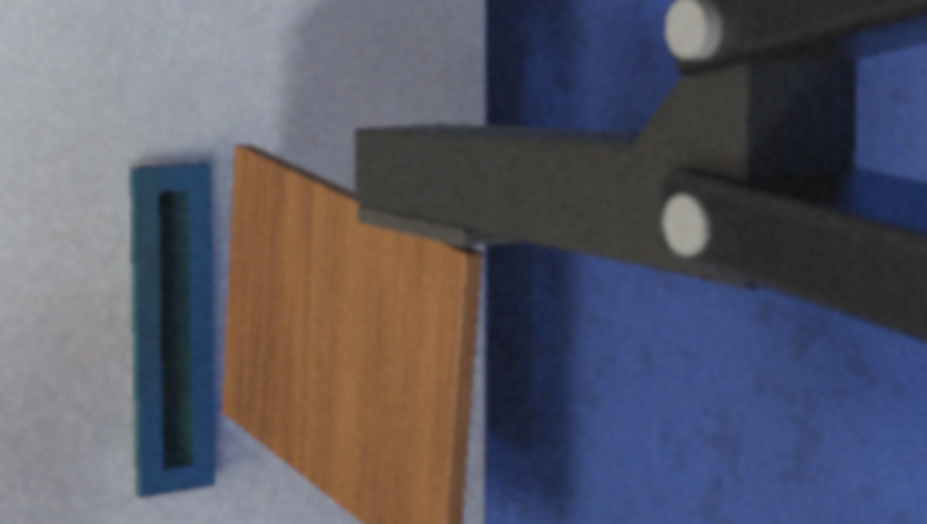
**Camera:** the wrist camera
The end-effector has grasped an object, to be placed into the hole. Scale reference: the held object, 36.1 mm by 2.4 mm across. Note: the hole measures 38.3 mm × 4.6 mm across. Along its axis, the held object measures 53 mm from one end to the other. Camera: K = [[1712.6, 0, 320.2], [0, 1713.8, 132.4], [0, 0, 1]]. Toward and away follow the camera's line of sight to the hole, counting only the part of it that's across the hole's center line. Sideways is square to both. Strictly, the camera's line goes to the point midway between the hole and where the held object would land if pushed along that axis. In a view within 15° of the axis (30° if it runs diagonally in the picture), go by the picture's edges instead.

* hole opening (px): (175, 330)
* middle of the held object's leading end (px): (235, 279)
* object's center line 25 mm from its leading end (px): (328, 338)
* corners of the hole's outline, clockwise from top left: (158, 191), (189, 189), (193, 465), (162, 470)
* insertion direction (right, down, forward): [-0.48, -0.07, 0.88]
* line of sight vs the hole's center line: 26 deg
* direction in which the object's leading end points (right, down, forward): [-0.48, -0.20, 0.85]
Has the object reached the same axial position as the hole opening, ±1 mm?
no
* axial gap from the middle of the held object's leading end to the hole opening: 12.9 mm
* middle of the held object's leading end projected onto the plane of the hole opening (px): (194, 265)
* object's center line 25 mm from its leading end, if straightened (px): (328, 311)
